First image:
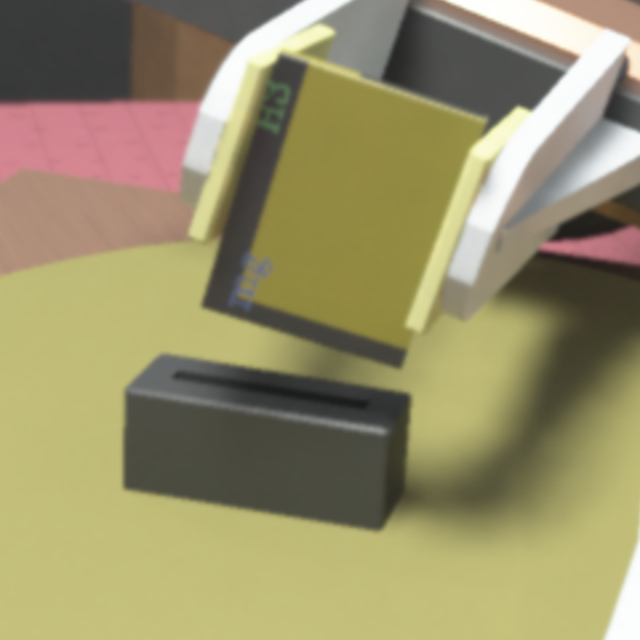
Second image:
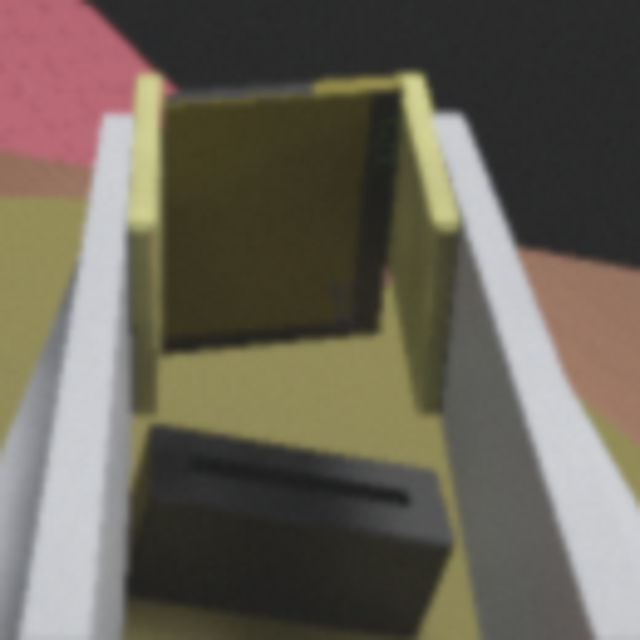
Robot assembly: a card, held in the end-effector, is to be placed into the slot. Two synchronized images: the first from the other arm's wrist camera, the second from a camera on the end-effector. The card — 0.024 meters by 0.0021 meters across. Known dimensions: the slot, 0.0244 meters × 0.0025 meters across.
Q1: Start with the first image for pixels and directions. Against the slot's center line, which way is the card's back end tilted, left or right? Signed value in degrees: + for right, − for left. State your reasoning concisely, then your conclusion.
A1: Lower end at (303, 336)
30 mm back along its center line: (379, 100)
If it were straight, that would be at (316, 90)
The difference has a component of 62.7 px right
At about 9.2 px/mm, that's 62.7 / 9.2 = 6.8 mm
Its back end leans asin(6.8 / 30) = 13° that way, so its lower end points left
So: 13
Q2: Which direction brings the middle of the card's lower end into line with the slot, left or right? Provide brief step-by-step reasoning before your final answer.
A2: Lower end at (303, 336), slot at (271, 389)
Gap along the axis ≈ 11.4 mm
Pushed straight in, it lands at (298, 424)
Its miss has a component of 28.9 px right
Scale that way ≈ 8.55 px/mm
Offset = 28.9 / 8.55 = 3.4 mm
So: left
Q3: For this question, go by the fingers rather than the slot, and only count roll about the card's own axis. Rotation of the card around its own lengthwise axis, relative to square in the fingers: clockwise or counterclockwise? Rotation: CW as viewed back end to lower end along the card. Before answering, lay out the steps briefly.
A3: Across its lower end, its midline runs from (201, 304) to (402, 367)
Square in the fingers, that would run from (207, 299) to (399, 373)
So it's rolled about 9° counterclockwise
So: counterclockwise
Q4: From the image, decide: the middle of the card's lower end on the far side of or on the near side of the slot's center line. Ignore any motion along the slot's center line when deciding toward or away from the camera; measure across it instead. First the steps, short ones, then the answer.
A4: The first image: lower end at (303, 336), slot at (271, 389)
The second image: lower end at (269, 340), slot at (301, 481)
Let g be the gap along the axis, d the offset away from the first image's camera, and s the offset to the right in the first image
s ≈ 3.4 mm
In the first image it looks 6.2 mm out along the axis: 0.89 g + 0.46 d = 6.2
In the second image it looks 11.8 mm out along the axis: 0.76 g - 0.51 d - 0.4 s = 11.8
Solving: g = 11.5 mm, d = -8.7 mm
So: near side
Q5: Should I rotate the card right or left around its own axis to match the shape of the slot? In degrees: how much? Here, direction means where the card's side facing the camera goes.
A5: left, 8°
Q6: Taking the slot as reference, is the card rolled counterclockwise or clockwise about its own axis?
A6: counterclockwise
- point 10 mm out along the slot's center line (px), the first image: (274, 315)
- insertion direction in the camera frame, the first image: [-0.13, 0.94, 0.31]
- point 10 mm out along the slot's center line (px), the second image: (326, 407)
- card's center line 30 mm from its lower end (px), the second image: (285, 106)
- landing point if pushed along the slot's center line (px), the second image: (242, 423)
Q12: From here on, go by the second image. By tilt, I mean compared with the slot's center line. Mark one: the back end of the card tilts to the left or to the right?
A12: left
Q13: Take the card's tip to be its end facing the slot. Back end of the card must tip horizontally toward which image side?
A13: Right
